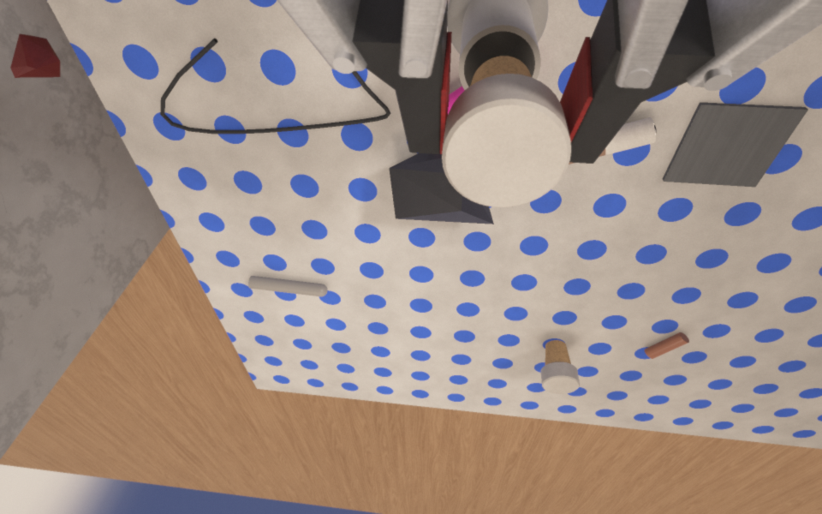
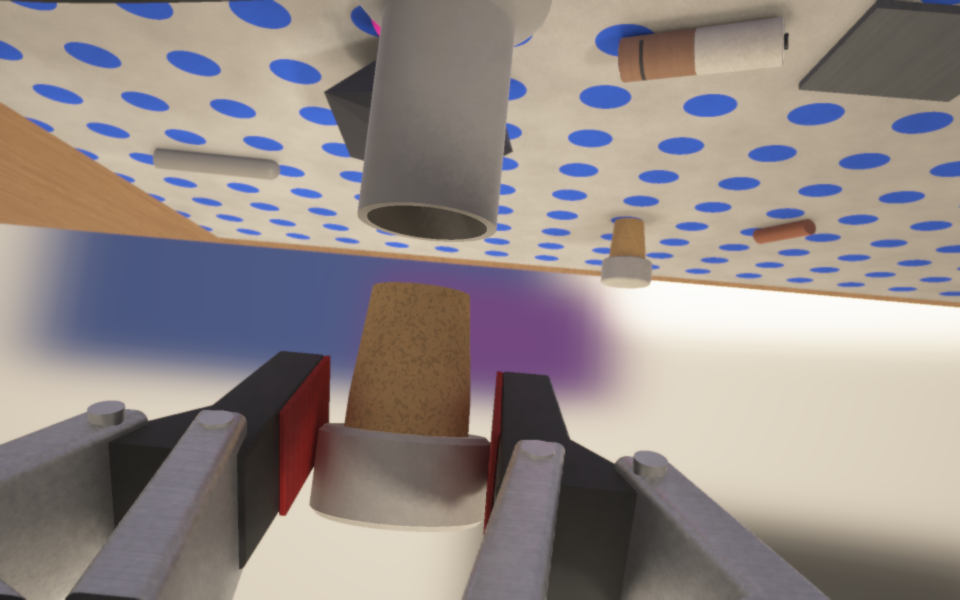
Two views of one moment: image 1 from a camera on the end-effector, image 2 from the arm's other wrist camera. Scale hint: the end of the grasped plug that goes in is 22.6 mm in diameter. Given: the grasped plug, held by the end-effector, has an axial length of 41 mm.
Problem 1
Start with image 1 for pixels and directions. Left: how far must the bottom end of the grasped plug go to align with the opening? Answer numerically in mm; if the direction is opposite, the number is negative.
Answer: +0.3

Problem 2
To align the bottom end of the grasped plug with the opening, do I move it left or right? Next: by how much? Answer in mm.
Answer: 0.3 mm left

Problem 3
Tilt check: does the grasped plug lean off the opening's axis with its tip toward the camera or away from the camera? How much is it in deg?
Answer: 0°
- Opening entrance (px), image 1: (498, 68)
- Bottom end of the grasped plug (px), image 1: (501, 86)
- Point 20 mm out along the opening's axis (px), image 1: (500, 95)
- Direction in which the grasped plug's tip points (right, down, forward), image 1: [0.12, -0.72, 0.69]
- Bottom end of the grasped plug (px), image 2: (421, 291)
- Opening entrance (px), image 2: (427, 224)
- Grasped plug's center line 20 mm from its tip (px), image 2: (410, 397)
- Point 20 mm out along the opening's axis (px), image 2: (416, 325)
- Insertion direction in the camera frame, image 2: [0.09, -0.98, 0.16]
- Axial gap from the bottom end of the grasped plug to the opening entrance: 13.4 mm
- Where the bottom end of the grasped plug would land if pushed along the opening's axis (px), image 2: (429, 224)
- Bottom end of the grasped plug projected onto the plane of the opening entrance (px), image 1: (500, 68)
